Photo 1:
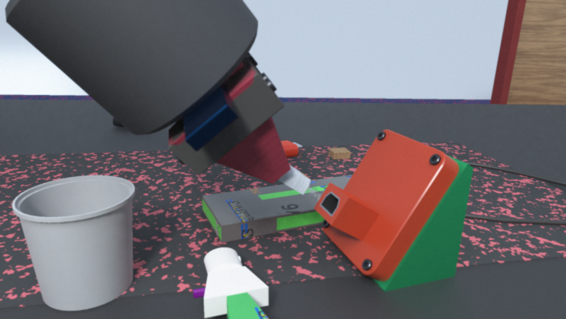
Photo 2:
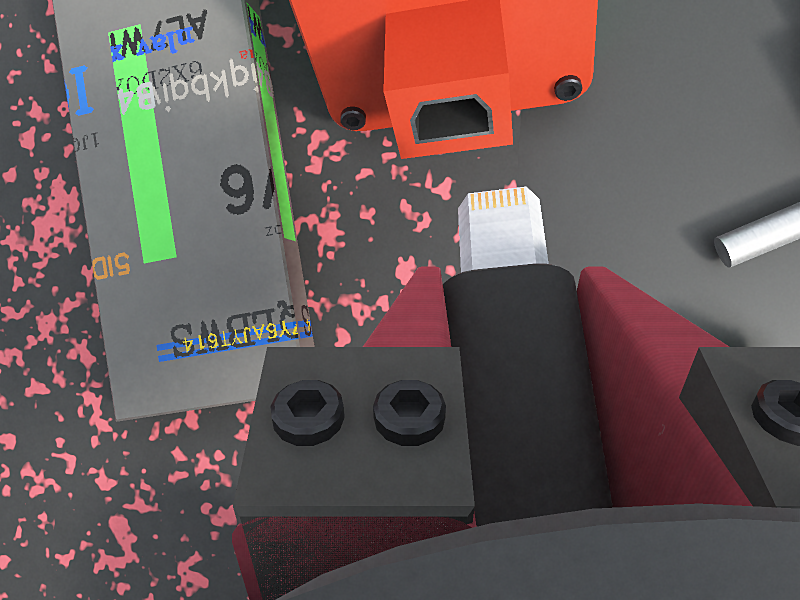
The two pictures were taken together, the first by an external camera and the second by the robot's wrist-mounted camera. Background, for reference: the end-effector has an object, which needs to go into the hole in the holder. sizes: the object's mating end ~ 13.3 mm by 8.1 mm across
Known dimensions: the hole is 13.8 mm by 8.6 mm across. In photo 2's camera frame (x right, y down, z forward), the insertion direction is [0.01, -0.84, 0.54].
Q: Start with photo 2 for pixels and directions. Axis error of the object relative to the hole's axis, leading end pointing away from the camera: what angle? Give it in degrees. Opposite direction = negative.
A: 2
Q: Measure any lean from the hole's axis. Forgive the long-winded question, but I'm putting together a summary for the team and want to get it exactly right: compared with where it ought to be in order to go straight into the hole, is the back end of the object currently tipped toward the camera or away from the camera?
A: Toward
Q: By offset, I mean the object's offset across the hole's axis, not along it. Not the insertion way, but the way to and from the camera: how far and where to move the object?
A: 3 mm farther from the camera
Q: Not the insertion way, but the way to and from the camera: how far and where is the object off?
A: 3 mm too close to the camera
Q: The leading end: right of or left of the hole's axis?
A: right
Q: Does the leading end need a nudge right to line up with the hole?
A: no
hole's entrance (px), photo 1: (330, 202)
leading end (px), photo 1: (303, 183)
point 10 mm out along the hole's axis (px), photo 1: (316, 195)
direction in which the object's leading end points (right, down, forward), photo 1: [0.76, 0.47, 0.44]
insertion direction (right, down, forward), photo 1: [0.79, 0.44, 0.44]
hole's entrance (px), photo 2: (451, 119)
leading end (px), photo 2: (498, 205)
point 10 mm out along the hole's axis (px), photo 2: (452, 157)
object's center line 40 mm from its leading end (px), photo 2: (519, 431)
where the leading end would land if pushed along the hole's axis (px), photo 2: (488, 100)
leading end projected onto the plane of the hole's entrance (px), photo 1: (339, 203)
